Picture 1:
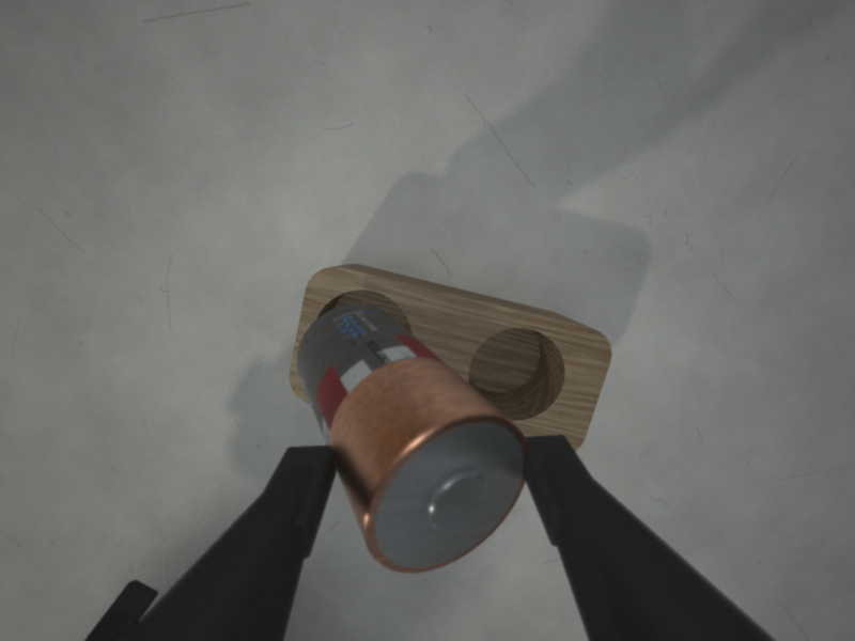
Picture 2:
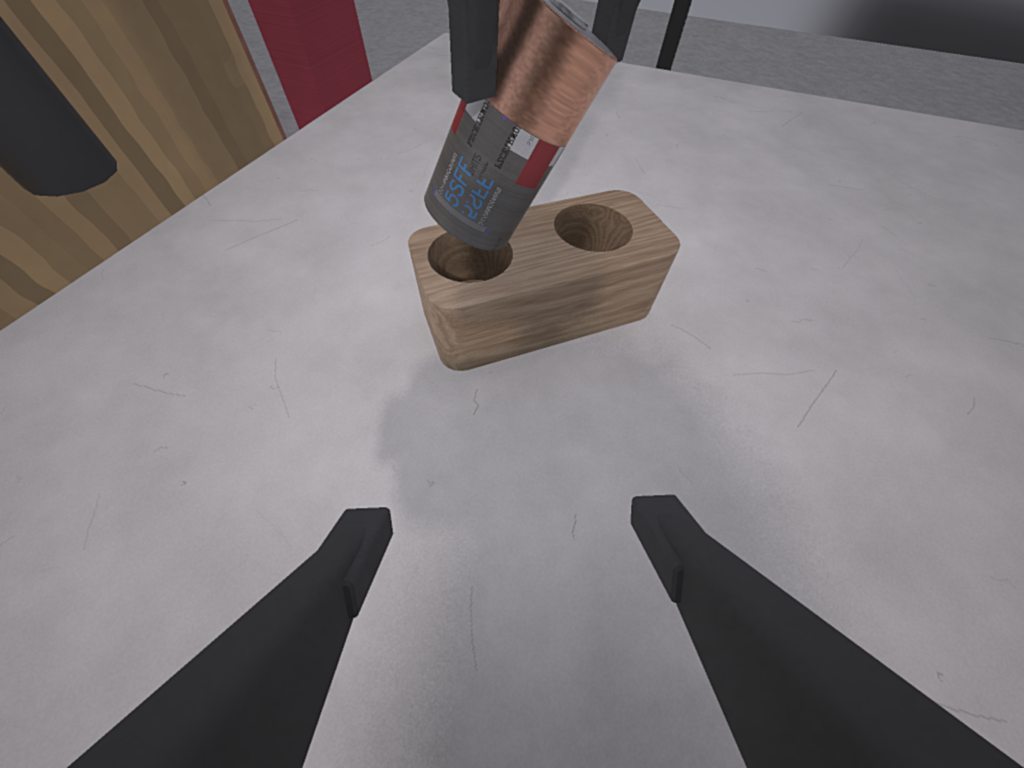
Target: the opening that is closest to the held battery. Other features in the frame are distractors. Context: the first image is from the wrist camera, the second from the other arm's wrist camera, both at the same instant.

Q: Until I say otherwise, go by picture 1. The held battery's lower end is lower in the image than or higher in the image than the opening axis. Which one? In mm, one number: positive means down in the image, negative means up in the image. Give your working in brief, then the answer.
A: Tip at (352, 354), opening at (362, 339)
Gap along the axis ≈ 15.9 mm
Pushed straight in, it lands at (360, 342)
Its miss has a component of 3.4 px down in the image
Scale that way ≈ 2.84 px/mm
Offset = 3.4 / 2.84 = 1.2 mm
So: +1.2
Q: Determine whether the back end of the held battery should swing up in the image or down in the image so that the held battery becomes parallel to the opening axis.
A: up
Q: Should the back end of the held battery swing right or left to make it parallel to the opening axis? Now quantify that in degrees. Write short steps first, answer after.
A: Tip at (352, 354)
50 mm back along its center line: (427, 458)
If it were straight, that would be at (304, 427)
The difference has a component of 117.1 px right
At about 5.37 px/mm, that's 117.1 / 5.37 = 21.8 mm
Its back end leans asin(21.8 / 50) = 26° that way, so its tip points left
So: 26° left
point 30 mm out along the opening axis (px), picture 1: (346, 364)
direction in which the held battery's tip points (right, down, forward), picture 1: [-0.45, -0.33, 0.83]
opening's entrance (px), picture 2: (470, 253)
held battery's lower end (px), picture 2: (467, 219)
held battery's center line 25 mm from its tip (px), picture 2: (500, 152)
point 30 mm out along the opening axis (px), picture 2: (465, 178)
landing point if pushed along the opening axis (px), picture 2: (470, 255)
